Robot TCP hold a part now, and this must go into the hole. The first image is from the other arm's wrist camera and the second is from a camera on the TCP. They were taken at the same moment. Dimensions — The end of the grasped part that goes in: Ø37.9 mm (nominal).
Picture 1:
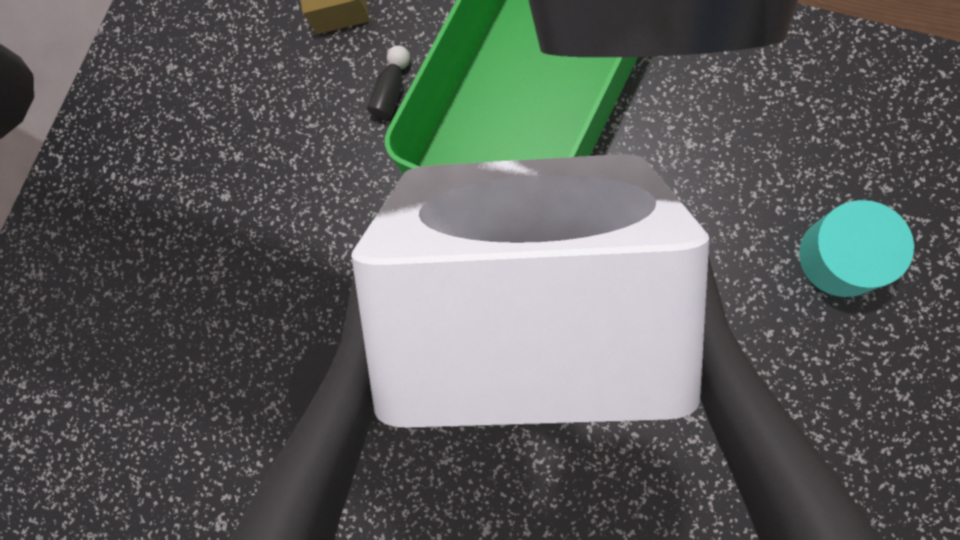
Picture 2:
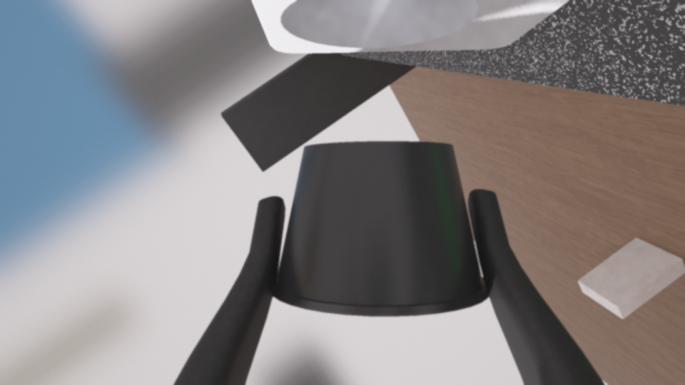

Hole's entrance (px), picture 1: [535, 203]
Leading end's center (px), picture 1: [657, 43]
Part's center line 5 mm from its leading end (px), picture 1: [659, 10]
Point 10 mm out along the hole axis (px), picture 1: [533, 147]
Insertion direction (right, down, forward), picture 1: [0.07, 0.93, 0.36]
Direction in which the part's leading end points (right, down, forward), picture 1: [0.07, 0.92, 0.39]
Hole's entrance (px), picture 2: [377, 20]
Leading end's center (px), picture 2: [377, 146]
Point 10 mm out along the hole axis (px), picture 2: [378, 68]
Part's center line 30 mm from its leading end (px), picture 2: [378, 263]
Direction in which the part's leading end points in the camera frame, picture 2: [0.00, -1.00, -0.02]
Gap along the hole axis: 25.3 mm
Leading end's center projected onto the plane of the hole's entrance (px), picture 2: [375, 48]
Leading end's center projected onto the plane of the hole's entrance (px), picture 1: [654, 195]
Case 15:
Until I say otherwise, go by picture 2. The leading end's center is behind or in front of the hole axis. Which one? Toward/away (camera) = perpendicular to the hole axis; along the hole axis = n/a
Behind
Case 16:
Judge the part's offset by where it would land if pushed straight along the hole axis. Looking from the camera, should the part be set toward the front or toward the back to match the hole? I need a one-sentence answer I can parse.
It should be set toward the front.
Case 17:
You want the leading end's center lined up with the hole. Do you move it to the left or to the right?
Right
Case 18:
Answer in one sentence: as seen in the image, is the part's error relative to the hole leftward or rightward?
Its error is leftward.
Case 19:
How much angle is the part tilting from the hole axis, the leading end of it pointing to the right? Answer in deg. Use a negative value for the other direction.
1.3
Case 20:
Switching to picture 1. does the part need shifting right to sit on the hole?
no
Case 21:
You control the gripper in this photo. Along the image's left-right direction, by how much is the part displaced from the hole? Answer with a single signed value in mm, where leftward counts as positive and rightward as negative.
-20.6 mm
